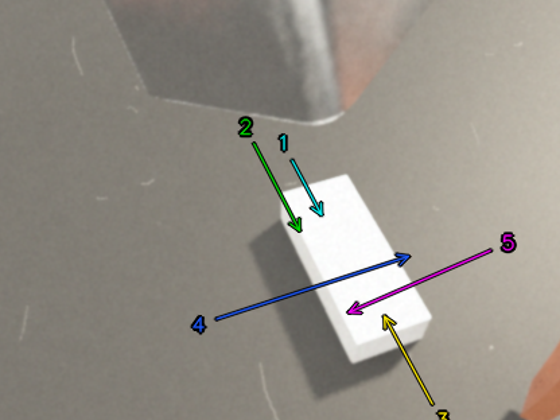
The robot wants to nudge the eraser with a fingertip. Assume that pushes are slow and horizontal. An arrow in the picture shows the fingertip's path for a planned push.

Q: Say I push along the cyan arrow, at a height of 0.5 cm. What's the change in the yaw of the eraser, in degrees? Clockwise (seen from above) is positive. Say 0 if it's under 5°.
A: 0

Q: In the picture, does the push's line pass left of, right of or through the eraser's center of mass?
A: Through it

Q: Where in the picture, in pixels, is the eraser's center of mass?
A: (349, 263)

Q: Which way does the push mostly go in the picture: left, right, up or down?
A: down

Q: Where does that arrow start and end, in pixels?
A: From (292, 160) to (321, 214)
